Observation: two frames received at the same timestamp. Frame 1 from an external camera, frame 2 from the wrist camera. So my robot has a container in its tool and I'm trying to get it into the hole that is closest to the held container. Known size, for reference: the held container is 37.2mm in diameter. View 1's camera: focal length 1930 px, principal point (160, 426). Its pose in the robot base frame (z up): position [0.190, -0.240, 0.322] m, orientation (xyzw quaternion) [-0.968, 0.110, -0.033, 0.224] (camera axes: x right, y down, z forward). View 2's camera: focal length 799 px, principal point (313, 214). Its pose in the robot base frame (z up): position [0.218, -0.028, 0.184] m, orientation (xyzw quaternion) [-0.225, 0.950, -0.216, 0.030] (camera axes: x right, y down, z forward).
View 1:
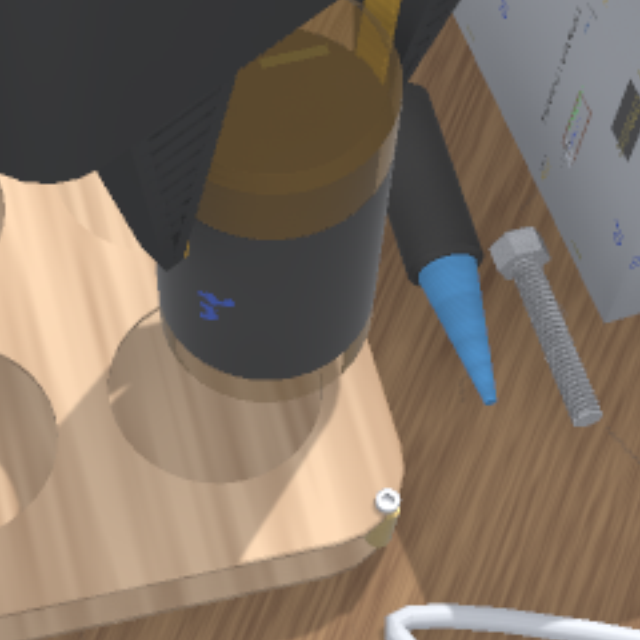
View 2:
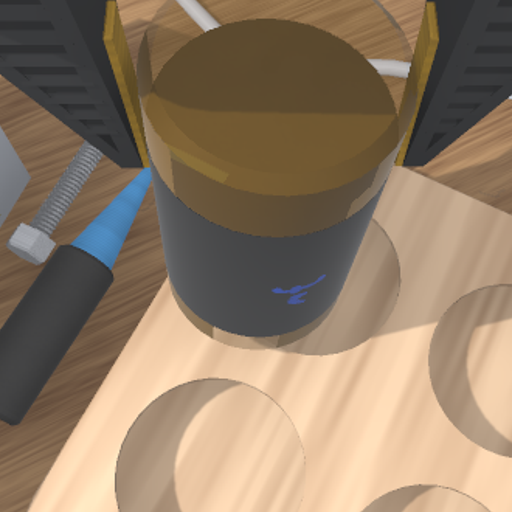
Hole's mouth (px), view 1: (215, 385)
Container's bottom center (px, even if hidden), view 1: (265, 311)
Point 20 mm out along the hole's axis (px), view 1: (220, 331)
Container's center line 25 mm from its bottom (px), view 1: (267, 242)
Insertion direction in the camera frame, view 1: [-0.01, 0.44, 0.90]
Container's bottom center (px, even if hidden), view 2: (256, 267)
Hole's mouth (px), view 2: (316, 272)
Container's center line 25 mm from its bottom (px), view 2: (262, 218)
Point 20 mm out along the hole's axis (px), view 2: (320, 237)
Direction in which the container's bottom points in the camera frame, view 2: [-0.11, 0.42, 0.90]
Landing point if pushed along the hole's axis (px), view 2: (257, 281)
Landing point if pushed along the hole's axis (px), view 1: (262, 336)
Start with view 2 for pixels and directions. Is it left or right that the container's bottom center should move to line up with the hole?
Right
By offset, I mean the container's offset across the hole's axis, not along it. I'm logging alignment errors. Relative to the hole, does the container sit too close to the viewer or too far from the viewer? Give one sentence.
It sits too close to the viewer.
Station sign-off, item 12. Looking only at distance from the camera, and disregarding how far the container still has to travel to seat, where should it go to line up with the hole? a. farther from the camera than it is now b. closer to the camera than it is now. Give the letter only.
a
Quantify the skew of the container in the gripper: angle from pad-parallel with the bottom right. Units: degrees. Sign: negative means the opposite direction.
-4
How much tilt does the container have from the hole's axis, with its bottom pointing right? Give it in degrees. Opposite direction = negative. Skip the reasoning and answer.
-4
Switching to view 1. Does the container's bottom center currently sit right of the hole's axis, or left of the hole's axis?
Right
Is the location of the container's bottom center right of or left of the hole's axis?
Right
